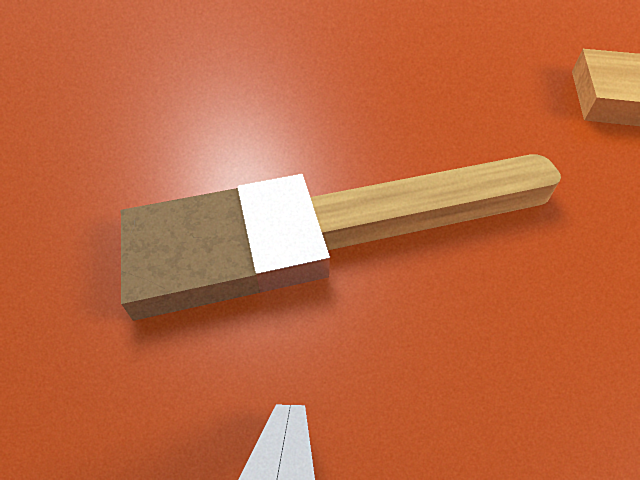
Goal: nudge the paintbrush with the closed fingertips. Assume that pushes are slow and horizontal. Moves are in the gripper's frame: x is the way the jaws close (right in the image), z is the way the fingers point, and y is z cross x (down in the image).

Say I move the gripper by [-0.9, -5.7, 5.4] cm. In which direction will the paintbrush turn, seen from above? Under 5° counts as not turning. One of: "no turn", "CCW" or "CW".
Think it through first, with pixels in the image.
The push goes from [290, 420] to [280, 214].
In the image, it goes mostly up.
The center of mass is at [314, 224].
The push's line passes left of the center of mass.
Pushing up, left of the center of mass, turns it clockwise.
Answer: CW
